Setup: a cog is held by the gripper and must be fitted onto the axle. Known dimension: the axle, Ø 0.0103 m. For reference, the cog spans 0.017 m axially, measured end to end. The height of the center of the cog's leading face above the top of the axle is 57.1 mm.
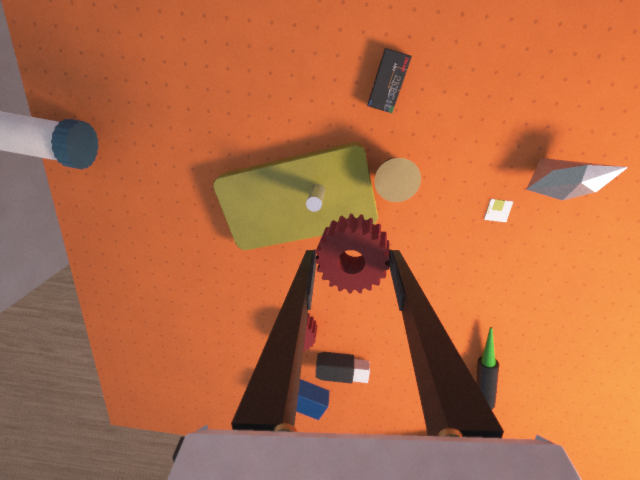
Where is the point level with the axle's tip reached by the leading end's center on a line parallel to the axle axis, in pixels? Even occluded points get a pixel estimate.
(354, 205)
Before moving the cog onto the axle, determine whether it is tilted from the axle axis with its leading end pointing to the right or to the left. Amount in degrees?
5° right
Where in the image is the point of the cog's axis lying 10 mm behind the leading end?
(352, 254)
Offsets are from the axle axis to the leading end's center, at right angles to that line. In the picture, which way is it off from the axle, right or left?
right
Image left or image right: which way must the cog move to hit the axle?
Image left
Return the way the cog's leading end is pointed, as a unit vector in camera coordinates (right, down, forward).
[0.17, -0.43, 0.89]
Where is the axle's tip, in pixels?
(313, 204)
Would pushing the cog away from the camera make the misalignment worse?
No
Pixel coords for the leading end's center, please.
(354, 245)
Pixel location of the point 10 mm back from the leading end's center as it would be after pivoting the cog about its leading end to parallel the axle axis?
(354, 255)
